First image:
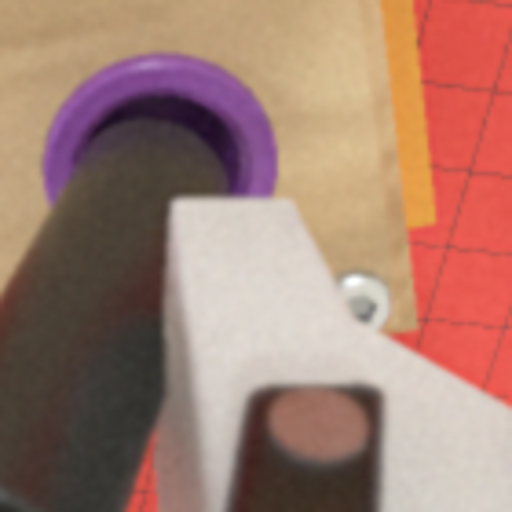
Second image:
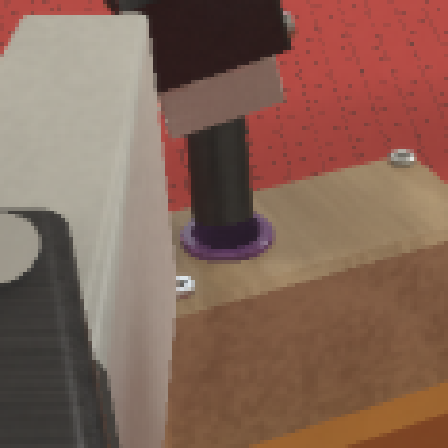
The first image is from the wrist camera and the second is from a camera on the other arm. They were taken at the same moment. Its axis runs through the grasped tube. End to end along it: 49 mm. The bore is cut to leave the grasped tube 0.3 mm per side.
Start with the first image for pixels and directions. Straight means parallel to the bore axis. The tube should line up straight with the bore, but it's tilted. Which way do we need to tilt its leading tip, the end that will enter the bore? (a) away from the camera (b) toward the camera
b
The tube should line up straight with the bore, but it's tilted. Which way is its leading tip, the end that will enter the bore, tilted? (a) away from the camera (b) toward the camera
a
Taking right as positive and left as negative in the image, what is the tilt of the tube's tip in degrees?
15°
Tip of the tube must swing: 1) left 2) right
1
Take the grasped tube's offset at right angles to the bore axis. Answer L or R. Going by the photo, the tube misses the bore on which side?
L
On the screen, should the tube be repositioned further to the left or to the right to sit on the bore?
It should be repositioned further to the right.
